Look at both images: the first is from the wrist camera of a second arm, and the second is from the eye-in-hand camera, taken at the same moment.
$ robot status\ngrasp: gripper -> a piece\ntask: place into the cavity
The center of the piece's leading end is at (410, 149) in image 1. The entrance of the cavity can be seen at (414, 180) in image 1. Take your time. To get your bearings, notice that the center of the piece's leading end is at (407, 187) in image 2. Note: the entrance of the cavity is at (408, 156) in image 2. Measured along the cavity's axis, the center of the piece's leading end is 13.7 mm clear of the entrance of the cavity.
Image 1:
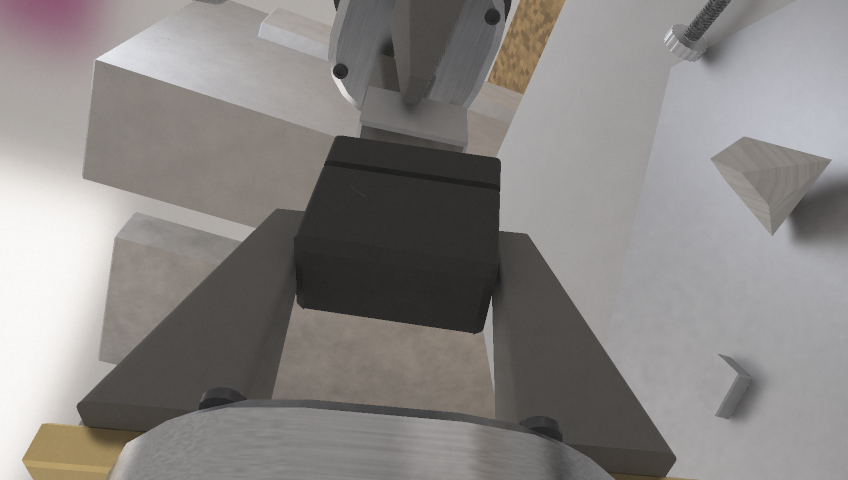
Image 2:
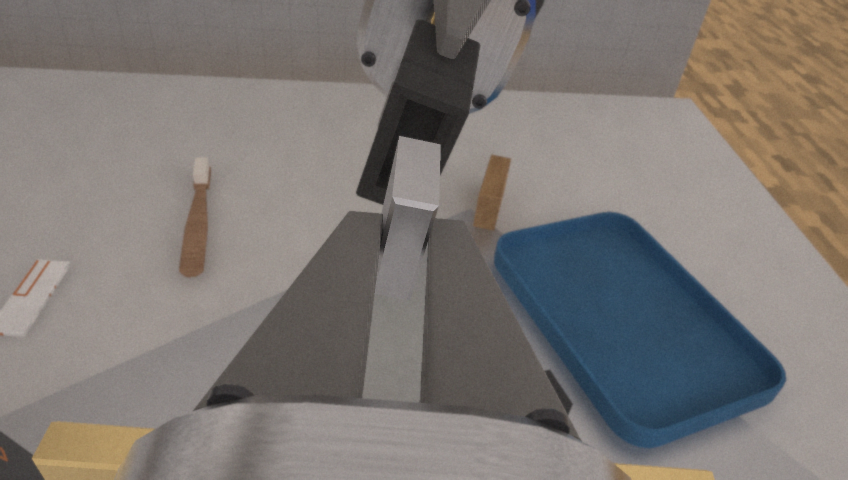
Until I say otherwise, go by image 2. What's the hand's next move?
Tilt the piece's rear end 6° left and 3° to the far side, pivoting on its leading end. Turn it 6° clockwise, as seen from its rear end. Shift the piece 1.6 mm left and 2.4 mm to the far side. Then guide it straight in.
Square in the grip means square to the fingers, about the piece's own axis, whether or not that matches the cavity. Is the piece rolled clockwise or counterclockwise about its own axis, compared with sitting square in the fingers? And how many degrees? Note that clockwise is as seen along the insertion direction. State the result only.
clockwise, 8°
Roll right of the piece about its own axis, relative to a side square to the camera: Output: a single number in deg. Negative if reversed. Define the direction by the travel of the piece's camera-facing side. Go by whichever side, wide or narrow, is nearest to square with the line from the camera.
8
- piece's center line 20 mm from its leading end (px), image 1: (414, 112)
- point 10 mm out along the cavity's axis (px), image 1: (419, 154)
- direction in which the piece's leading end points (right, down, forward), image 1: [-0.04, 0.58, -0.81]
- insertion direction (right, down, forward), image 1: [-0.11, 0.65, -0.76]
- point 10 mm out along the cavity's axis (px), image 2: (401, 182)
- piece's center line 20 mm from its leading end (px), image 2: (402, 249)
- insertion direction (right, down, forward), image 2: [0.14, -0.68, 0.72]
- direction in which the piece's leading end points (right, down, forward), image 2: [0.03, -0.66, 0.75]
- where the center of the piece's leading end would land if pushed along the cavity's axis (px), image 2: (417, 150)
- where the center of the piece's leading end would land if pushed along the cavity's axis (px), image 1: (402, 183)
